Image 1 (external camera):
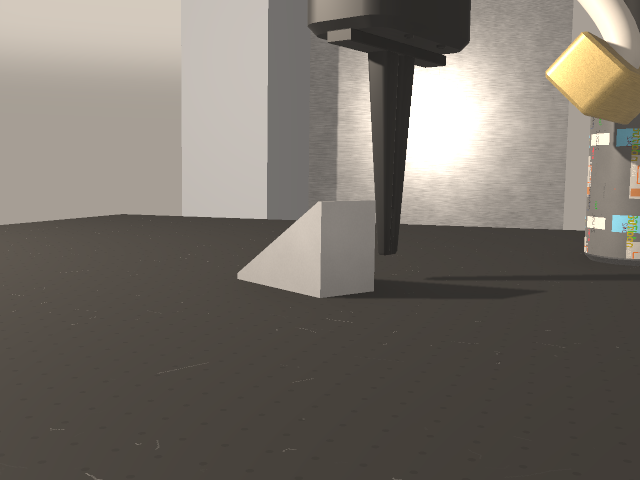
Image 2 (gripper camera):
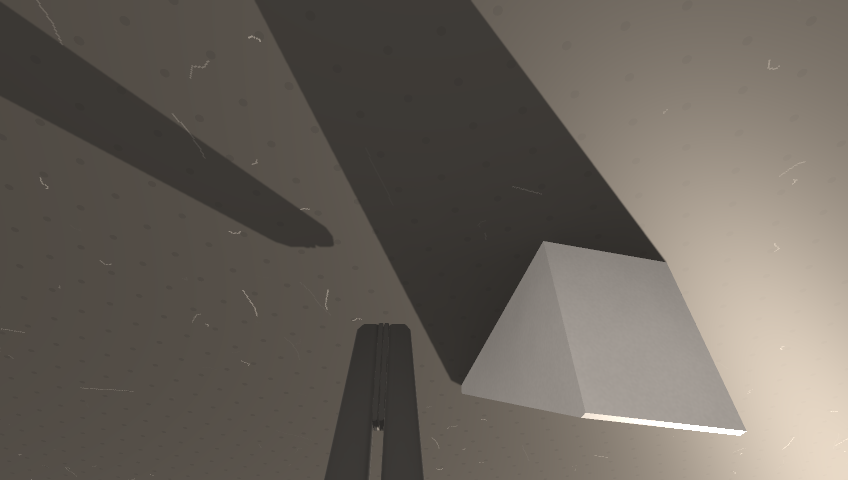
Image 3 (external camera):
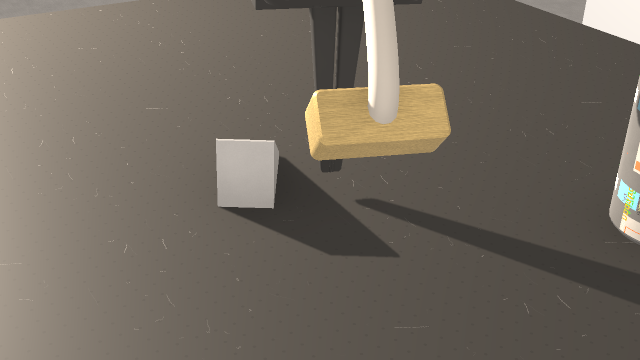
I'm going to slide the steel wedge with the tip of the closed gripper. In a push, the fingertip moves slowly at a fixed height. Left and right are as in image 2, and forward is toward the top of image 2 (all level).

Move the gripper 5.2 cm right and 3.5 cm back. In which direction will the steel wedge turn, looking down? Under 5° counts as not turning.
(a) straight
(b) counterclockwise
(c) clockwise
b

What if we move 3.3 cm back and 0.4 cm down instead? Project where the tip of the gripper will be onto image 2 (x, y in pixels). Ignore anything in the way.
(391, 381)

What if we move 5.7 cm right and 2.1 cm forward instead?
(638, 273)

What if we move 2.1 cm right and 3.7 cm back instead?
(462, 401)

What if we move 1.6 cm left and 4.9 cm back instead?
(343, 420)

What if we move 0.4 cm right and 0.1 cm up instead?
(402, 330)
